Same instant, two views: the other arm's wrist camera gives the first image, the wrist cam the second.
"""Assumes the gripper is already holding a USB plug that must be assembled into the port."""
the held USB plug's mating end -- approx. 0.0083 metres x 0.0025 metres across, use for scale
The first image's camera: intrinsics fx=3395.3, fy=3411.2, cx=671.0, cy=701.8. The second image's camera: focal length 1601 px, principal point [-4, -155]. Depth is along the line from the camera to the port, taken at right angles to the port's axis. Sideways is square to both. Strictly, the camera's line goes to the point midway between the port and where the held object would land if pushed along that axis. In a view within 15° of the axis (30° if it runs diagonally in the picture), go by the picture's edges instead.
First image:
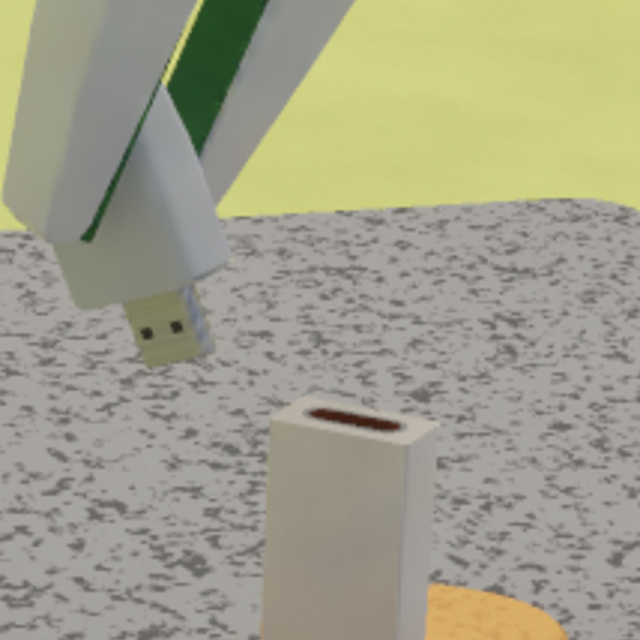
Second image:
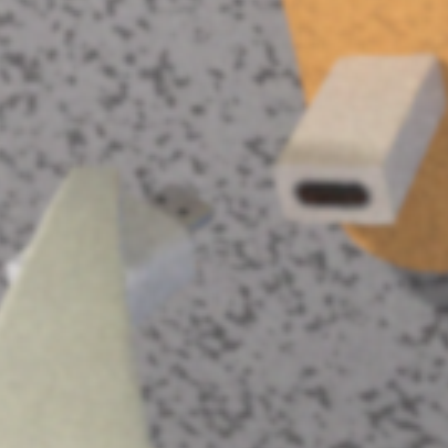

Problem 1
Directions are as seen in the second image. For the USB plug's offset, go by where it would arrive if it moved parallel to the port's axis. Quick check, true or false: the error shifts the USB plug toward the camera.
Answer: False
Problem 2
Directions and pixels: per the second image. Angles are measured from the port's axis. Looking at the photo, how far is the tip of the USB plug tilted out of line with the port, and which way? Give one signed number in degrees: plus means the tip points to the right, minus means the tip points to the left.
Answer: 17.0°
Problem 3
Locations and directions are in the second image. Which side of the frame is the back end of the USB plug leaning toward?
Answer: Left
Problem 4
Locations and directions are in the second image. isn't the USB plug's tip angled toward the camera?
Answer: yes
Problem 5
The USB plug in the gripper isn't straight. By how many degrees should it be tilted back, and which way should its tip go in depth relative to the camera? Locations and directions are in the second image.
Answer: 16.5°, tip away from the camera
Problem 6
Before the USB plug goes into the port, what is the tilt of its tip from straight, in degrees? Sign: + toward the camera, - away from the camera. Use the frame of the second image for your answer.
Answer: +16.5°
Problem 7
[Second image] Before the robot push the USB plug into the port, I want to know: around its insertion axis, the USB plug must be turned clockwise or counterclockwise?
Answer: Counterclockwise
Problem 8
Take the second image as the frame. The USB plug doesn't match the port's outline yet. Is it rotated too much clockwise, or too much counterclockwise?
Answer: It's rotated too much clockwise.
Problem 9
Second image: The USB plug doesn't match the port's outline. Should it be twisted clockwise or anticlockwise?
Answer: anticlockwise
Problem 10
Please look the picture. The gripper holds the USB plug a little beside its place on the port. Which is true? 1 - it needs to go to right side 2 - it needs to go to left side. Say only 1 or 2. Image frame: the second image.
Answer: 1
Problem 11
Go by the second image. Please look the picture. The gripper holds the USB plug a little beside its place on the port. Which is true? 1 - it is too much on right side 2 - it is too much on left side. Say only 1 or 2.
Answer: 2
